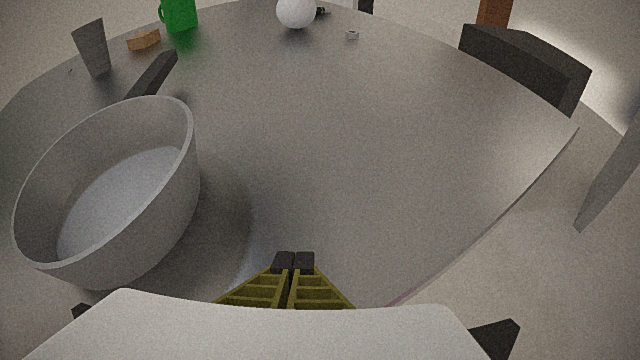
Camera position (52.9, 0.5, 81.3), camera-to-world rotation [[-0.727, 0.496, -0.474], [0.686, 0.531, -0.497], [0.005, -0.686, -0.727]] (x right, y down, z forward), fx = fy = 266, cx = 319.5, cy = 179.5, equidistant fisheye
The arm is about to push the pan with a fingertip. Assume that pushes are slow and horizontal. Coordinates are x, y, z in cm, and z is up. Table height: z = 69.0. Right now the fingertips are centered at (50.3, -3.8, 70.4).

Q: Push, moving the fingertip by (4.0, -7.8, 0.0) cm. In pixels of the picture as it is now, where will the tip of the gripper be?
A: (157, 210)

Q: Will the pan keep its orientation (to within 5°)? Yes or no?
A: Yes
